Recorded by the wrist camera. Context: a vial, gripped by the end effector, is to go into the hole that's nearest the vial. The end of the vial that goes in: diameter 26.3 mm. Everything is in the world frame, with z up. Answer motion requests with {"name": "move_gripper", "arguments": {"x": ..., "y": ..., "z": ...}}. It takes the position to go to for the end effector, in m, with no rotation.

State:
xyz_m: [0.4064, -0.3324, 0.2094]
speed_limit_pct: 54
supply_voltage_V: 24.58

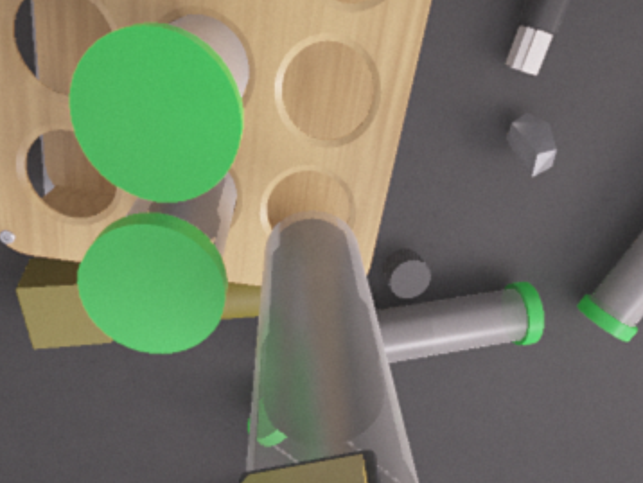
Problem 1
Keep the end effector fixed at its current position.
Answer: {"name": "move_gripper", "arguments": {"x": 0.4064, "y": -0.3324, "z": 0.2094}}
